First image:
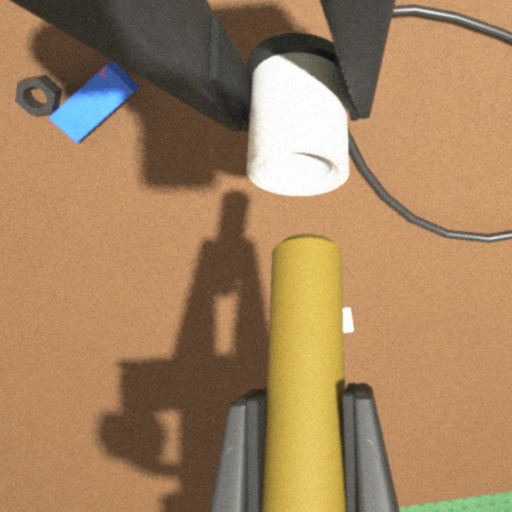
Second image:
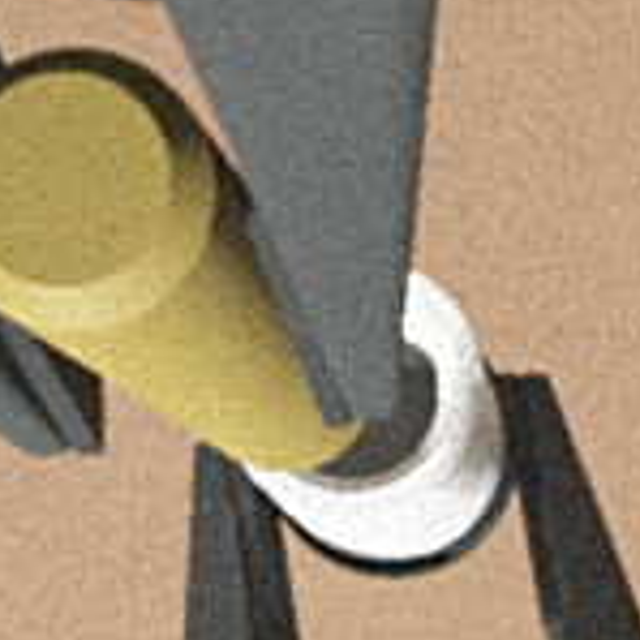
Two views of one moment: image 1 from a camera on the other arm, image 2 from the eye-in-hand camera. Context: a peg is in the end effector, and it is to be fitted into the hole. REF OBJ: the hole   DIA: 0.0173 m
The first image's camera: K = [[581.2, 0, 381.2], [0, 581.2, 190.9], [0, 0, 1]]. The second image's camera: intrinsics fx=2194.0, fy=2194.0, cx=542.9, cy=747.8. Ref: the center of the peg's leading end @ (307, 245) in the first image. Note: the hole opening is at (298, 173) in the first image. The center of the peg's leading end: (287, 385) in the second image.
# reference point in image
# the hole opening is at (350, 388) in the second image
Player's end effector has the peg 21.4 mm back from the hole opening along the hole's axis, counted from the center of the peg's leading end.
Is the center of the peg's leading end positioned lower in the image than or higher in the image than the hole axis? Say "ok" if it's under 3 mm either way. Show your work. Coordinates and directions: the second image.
Tip at (287, 385), hole at (350, 388)
Gap along the axis ≈ 21.4 mm
Pushed straight in, it lands at (326, 433)
Its miss has a component of 44.8 px down in the image
Scale that way ≈ 10.19 px/mm
Offset = 44.8 / 10.19 = 4.4 mm
Final answer: Lower
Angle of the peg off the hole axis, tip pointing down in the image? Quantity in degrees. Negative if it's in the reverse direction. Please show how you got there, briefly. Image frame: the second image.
Tip at (287, 385)
50 mm back along its center line: (155, 264)
If it were straight, that would be at (153, 217)
The difference has a component of 46.5 px down in the image
At about 15.25 px/mm, that's 46.5 / 15.25 = 3.0 mm
Its back end leans asin(3.0 / 50) = 3° that way, so its tip points up in the image
Final answer: -3
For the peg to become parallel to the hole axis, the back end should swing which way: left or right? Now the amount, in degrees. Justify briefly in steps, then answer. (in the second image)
Tip at (287, 385)
50 mm back along its center line: (155, 264)
If it were straight, that would be at (153, 217)
The difference has a component of 2.0 px right
At about 15.28 px/mm, that's 2.0 / 15.28 = 0.1 mm
Its back end leans asin(0.1 / 50) = 0° that way
Final answer: 0°
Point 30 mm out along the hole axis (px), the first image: (297, 286)
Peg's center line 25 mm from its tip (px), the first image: (306, 353)
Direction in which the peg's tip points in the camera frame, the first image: [-0.06, -0.86, 0.51]
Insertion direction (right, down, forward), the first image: [-0.05, -0.89, 0.45]
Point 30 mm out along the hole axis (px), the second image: (298, 310)
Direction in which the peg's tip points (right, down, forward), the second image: [0.05, -0.01, 1.00]
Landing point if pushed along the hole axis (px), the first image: (307, 164)
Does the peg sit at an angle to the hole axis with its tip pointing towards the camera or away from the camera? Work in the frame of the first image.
Away
